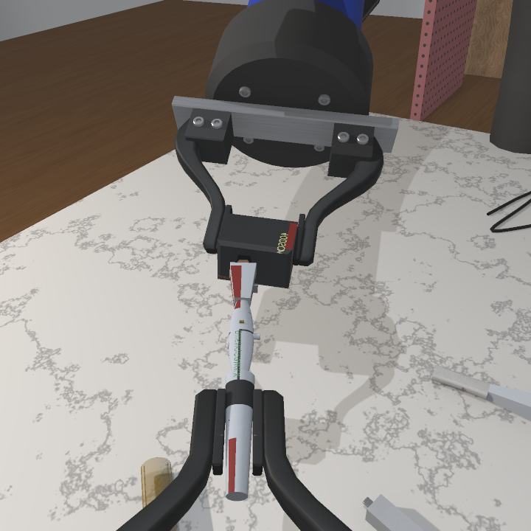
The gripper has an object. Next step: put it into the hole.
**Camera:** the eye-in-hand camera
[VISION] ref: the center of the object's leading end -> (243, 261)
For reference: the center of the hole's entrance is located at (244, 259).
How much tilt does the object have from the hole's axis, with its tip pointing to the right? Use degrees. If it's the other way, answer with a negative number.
-9.9
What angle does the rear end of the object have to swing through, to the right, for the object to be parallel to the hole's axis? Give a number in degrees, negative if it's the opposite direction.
-9.9
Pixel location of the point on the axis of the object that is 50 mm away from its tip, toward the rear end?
(240, 366)
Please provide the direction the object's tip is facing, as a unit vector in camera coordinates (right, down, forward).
[-0.02, -0.59, 0.81]
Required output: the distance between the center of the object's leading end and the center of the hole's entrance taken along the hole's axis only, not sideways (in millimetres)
2 mm
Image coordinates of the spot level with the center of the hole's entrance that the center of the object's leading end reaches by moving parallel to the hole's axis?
(244, 259)
